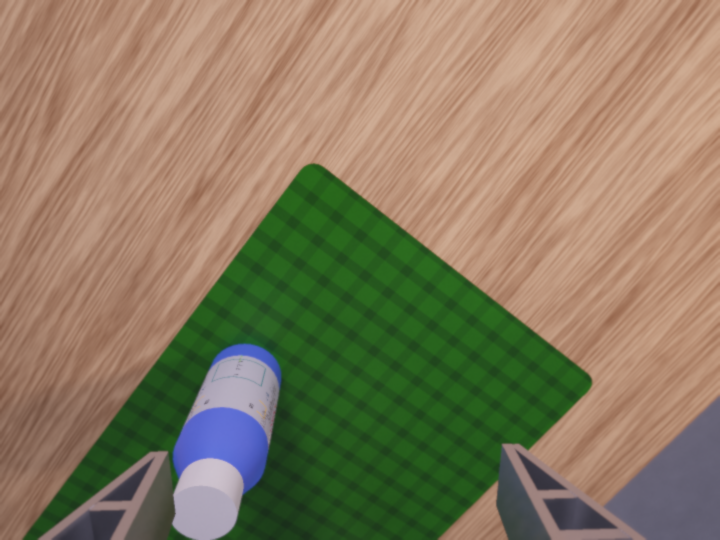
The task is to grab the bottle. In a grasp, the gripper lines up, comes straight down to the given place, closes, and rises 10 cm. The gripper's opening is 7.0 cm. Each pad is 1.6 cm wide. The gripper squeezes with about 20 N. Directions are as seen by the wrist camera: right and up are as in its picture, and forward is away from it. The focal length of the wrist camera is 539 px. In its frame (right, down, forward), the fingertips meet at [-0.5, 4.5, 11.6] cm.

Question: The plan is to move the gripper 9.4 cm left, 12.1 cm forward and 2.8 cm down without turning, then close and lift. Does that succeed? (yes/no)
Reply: no

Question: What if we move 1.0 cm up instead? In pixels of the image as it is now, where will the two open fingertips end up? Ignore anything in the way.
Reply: [172, 437] and [498, 430]

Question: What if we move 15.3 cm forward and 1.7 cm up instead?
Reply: [279, 327] and [420, 325]

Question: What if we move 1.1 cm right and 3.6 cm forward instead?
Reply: [257, 432] and [506, 427]

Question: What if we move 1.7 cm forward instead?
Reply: [195, 455] and [480, 449]

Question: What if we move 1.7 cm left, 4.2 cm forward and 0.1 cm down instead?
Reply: [164, 430] and [404, 425]

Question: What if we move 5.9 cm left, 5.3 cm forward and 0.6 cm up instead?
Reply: [39, 396] and [267, 392]
